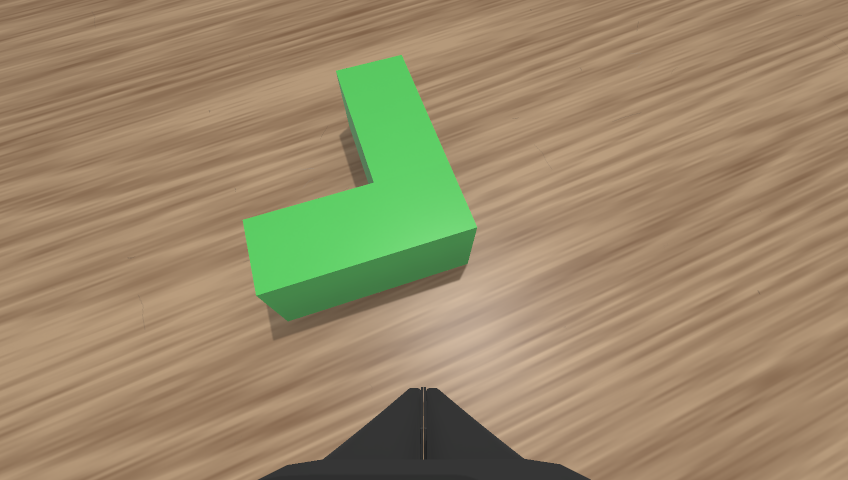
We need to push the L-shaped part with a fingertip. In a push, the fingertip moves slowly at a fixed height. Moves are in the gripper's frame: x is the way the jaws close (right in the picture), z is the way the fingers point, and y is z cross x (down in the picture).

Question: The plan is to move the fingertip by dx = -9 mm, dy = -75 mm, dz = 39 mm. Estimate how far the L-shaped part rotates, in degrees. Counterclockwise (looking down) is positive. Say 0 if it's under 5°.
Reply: 14

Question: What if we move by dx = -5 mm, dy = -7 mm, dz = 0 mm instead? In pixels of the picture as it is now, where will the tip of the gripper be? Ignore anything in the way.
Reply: (408, 382)
